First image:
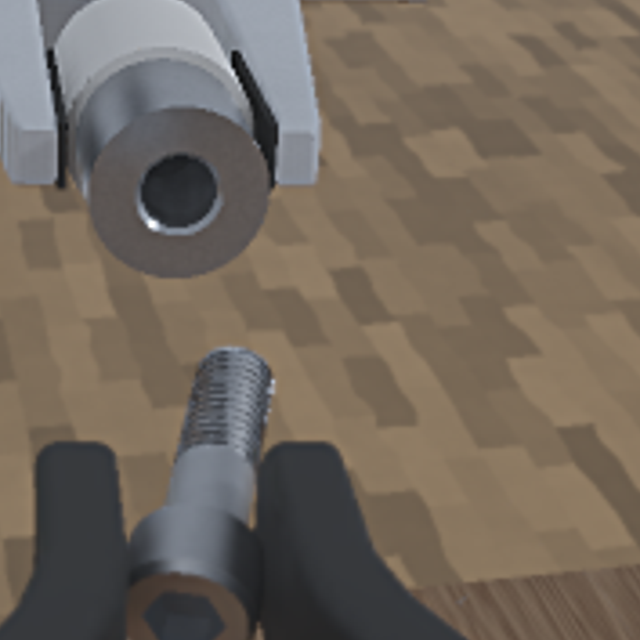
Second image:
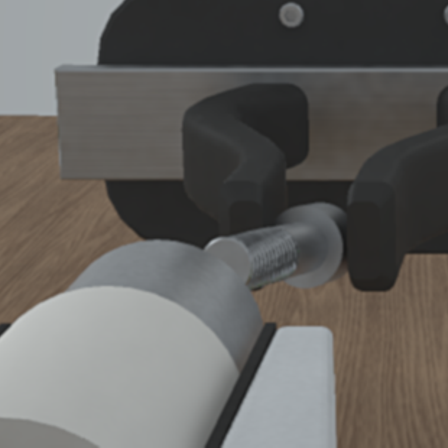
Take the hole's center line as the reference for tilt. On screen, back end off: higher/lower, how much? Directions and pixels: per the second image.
Lower, 11°
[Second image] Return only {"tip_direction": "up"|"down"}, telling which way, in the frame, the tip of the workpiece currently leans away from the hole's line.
{"tip_direction": "up"}
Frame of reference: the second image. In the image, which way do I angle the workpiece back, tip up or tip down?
Tip down
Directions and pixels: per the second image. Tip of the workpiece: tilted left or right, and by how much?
Left by 15°
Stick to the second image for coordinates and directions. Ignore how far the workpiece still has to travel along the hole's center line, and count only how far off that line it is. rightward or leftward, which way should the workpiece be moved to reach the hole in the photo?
rightward
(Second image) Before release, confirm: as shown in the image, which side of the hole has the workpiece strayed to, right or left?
Left
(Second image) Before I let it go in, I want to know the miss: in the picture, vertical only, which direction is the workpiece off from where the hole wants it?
Down
